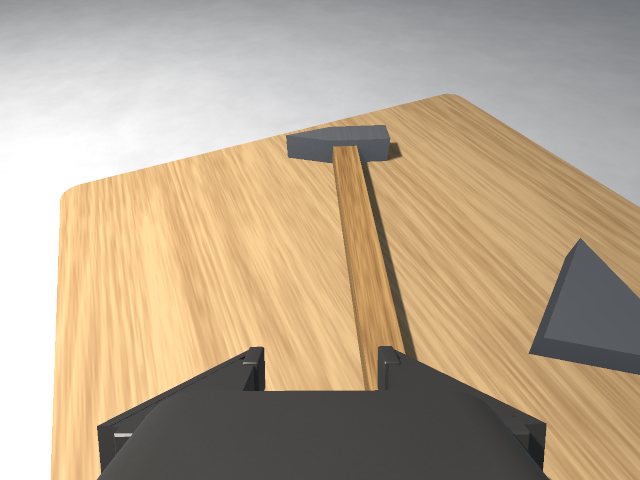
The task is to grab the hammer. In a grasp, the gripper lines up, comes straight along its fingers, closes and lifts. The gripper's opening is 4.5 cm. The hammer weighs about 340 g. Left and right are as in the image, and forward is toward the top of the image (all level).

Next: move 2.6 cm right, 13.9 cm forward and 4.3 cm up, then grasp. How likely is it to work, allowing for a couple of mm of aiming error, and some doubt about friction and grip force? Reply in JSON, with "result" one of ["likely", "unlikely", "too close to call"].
{"result": "unlikely"}
